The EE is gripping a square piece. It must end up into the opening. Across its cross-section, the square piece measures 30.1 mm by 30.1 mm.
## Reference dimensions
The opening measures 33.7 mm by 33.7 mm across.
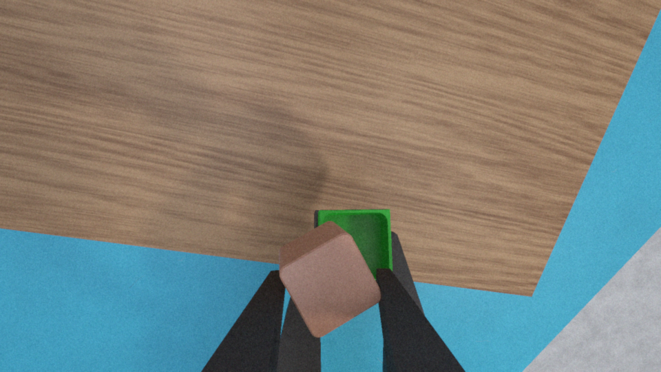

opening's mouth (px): (356, 245)
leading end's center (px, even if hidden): (319, 261)
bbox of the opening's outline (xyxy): [322, 212, 389, 280]
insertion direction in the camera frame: [-0.08, 0.15, 0.99]
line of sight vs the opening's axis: 8°
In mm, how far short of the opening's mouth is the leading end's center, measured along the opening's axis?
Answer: Unclear from nearly end-on: probably 5 to 26 mm. A look from the side would help.
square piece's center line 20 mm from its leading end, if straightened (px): (321, 264)
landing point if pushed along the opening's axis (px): (318, 260)
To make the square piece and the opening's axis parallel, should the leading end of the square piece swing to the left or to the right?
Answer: right
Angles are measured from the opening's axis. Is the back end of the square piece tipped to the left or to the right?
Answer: right
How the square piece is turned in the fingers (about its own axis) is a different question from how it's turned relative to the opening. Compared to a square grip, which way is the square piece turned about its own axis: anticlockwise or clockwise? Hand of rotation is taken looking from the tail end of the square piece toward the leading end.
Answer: anticlockwise
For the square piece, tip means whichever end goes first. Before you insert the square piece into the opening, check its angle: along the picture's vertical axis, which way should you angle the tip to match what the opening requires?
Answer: Down
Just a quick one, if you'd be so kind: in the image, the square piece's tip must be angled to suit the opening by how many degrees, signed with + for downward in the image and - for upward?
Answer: +9°
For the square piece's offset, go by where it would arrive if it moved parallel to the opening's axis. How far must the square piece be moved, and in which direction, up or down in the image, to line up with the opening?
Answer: 7 mm up
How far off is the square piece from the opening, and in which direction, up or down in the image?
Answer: 7 mm down
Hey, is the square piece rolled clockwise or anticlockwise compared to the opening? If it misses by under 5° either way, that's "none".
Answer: anticlockwise
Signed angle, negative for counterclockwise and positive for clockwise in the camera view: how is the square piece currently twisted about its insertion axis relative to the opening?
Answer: -28°
